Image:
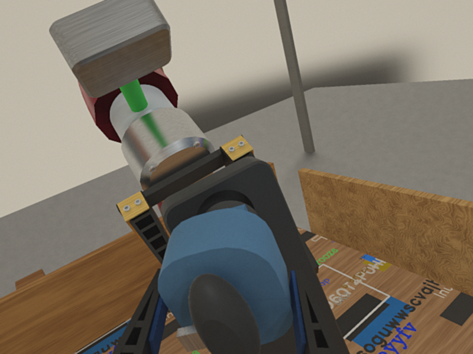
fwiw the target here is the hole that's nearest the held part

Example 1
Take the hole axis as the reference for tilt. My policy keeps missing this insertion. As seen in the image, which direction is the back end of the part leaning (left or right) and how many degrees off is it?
Left, 17 degrees
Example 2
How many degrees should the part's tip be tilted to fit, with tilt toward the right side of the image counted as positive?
-17°
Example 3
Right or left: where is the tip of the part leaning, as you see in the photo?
right
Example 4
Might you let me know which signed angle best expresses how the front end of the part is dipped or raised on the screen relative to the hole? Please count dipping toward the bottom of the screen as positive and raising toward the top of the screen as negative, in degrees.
-20°
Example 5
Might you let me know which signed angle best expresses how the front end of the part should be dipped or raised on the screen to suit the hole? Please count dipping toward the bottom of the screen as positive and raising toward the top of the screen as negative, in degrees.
+20°
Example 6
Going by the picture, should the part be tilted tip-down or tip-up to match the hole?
tip-down
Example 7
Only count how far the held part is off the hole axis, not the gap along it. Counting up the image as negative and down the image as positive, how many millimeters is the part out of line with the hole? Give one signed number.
-3 mm
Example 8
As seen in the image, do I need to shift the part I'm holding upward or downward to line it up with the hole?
downward
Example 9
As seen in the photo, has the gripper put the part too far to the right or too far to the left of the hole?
It has put it too far to the left.
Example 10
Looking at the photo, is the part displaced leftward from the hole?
Yes
